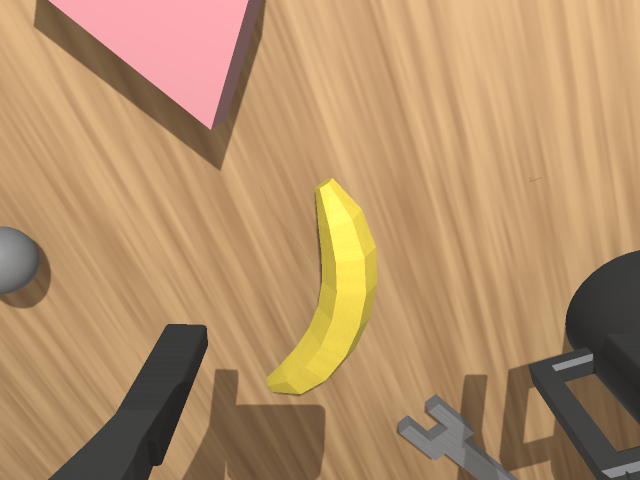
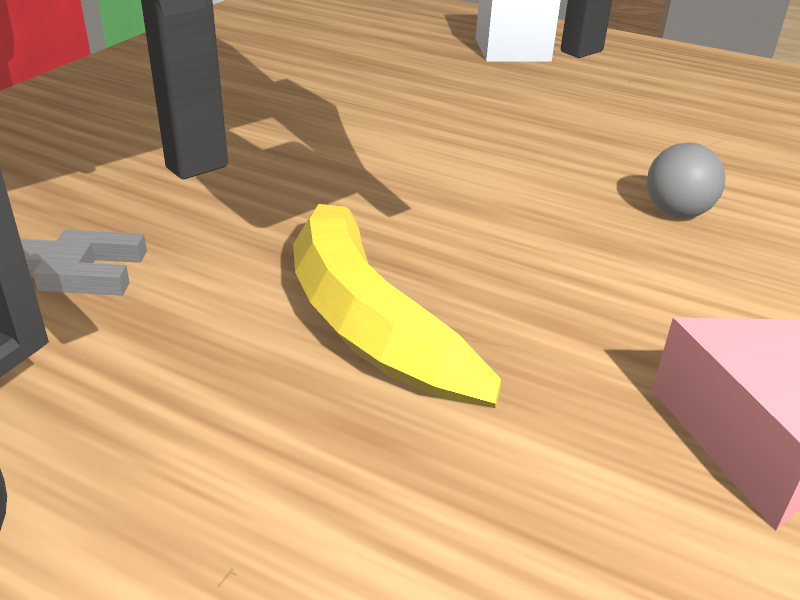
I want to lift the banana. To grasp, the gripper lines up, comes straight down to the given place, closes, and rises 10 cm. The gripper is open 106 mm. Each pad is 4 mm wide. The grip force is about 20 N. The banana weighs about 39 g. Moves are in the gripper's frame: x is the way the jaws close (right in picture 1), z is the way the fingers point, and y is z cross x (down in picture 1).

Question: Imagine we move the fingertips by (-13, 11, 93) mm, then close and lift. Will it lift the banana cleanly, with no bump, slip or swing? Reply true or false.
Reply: true

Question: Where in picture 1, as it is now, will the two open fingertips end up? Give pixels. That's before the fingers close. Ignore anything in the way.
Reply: (227, 241) and (452, 246)

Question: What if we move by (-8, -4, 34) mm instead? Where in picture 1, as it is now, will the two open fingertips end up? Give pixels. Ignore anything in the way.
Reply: (207, 266) and (523, 274)

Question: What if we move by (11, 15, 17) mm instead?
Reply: (258, 345) and (591, 352)

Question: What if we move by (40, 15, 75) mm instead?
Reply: (341, 267) and (582, 272)

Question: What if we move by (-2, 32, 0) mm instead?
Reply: (209, 427) and (567, 434)

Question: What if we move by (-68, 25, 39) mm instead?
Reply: (52, 328) and (340, 334)

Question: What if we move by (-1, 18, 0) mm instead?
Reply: (208, 390) and (580, 398)
